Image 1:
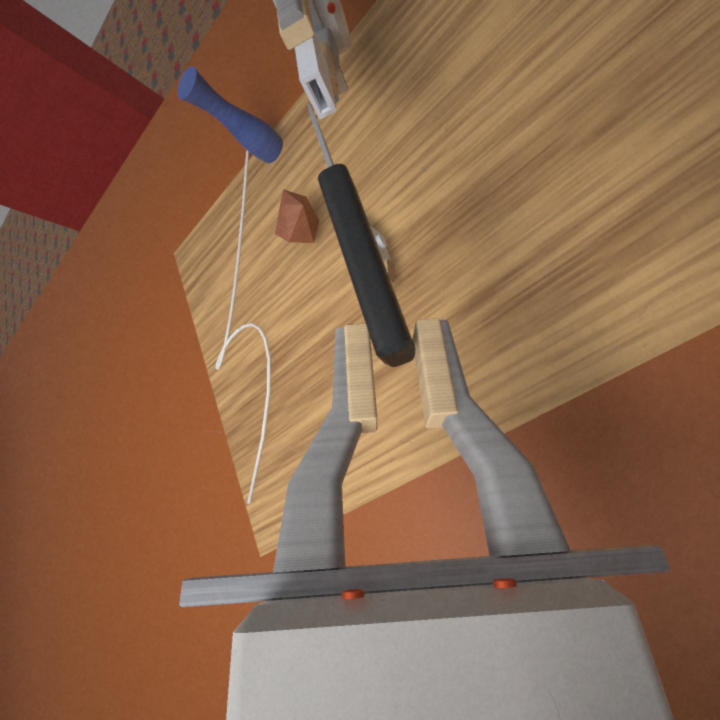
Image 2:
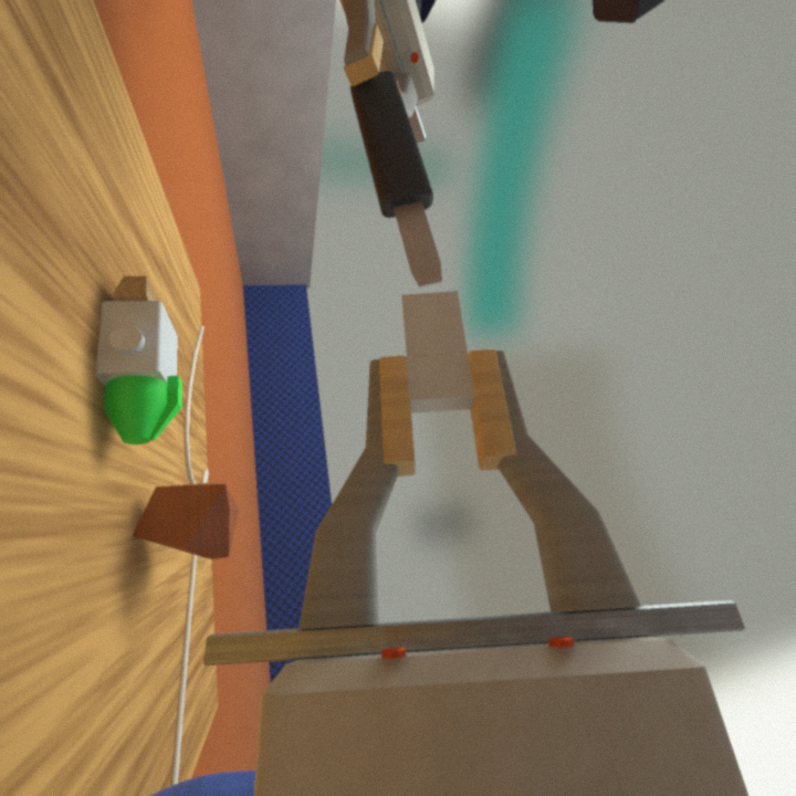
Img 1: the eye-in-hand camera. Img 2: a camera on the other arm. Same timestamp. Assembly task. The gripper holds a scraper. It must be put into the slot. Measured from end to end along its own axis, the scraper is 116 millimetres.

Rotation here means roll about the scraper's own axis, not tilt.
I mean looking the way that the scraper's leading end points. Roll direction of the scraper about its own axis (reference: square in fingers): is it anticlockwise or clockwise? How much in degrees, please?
15° anticlockwise
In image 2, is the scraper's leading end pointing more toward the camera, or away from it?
Toward
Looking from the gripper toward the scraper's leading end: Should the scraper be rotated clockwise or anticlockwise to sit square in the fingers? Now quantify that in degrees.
15° clockwise
